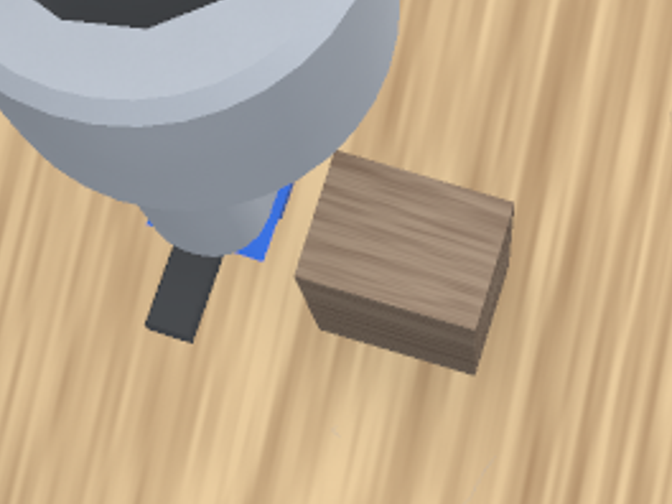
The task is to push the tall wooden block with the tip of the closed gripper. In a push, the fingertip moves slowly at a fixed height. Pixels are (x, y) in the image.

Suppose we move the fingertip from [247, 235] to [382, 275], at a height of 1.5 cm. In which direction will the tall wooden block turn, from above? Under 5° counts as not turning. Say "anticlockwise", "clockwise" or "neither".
neither
